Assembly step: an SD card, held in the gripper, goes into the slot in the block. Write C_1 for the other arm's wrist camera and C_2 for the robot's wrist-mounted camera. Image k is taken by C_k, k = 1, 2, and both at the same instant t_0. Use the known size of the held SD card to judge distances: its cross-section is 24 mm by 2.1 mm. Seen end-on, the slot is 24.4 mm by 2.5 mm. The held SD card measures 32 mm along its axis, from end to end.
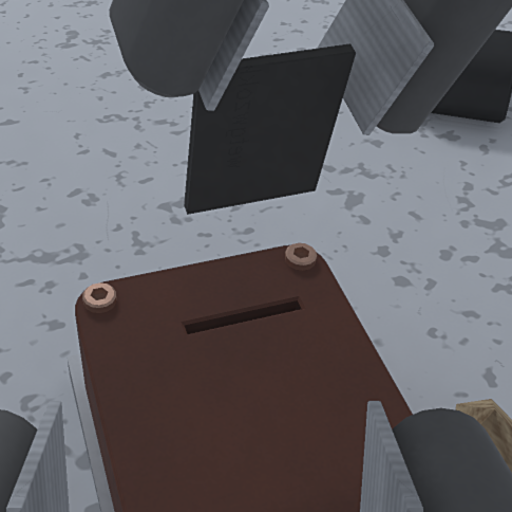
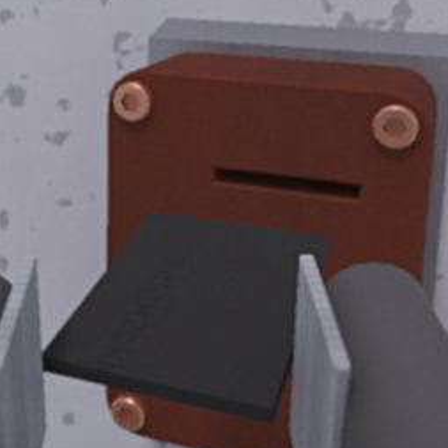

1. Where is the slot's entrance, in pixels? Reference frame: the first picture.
(243, 315)
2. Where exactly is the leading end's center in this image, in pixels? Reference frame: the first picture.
(250, 198)
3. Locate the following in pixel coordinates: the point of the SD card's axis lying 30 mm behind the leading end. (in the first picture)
(275, 68)
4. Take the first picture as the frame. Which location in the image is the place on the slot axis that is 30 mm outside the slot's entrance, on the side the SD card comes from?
(254, 203)
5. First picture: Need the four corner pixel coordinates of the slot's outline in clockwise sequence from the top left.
(183, 323), (297, 298), (302, 307), (187, 332)
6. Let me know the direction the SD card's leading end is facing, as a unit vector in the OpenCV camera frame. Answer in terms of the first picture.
[-0.09, 0.58, 0.81]
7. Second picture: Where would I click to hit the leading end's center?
(238, 229)
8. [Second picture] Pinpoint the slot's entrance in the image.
(284, 184)
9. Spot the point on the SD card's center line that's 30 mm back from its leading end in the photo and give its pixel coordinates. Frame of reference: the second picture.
(157, 375)
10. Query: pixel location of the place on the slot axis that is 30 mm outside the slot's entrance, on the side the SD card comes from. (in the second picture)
(235, 246)
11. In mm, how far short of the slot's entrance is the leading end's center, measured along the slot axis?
29.3 mm
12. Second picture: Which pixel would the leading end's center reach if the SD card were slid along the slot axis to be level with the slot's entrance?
(285, 171)
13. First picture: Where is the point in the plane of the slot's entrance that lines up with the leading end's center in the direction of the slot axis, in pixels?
(240, 307)
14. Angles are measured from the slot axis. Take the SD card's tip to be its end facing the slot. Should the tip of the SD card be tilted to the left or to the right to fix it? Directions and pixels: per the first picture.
The tip should be tilted to the right.
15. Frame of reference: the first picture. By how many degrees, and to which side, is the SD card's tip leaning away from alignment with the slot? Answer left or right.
4 degrees, left
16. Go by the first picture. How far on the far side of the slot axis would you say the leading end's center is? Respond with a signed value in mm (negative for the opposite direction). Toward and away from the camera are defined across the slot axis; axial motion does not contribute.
2.0
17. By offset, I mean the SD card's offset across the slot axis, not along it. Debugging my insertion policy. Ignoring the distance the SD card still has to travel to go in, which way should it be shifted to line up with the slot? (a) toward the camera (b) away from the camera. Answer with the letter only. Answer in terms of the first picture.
a
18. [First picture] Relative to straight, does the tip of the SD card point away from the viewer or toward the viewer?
away
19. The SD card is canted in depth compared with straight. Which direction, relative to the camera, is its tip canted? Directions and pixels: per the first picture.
Away from the camera
